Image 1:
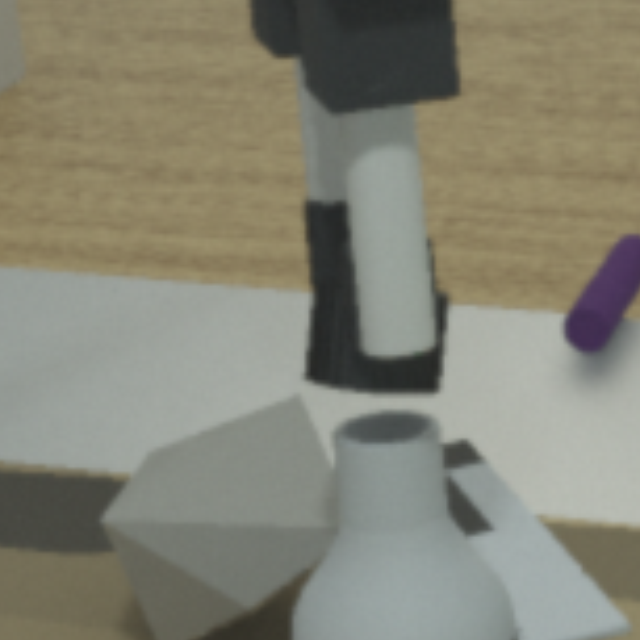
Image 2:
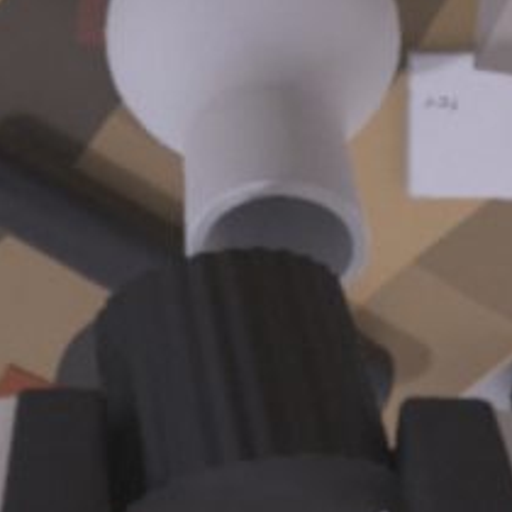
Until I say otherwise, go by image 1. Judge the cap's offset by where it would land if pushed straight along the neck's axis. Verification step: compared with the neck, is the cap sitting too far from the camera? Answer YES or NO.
NO
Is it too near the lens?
Yes
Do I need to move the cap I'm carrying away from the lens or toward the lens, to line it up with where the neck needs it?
I need to move it away from the lens.
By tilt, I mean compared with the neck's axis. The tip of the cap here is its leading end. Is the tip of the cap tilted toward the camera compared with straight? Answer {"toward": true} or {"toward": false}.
{"toward": true}
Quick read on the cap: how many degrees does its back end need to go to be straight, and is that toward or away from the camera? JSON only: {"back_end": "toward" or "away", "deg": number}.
{"back_end": "toward", "deg": 11}
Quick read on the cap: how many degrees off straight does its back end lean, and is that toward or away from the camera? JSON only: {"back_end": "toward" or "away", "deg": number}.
{"back_end": "away", "deg": 11}
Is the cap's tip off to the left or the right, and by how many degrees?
The left, 11°
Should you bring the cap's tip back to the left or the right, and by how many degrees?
The right, 11°
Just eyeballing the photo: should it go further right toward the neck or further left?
It should go further right.
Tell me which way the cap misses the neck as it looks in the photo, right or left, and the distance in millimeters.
Left, 2.1 millimeters
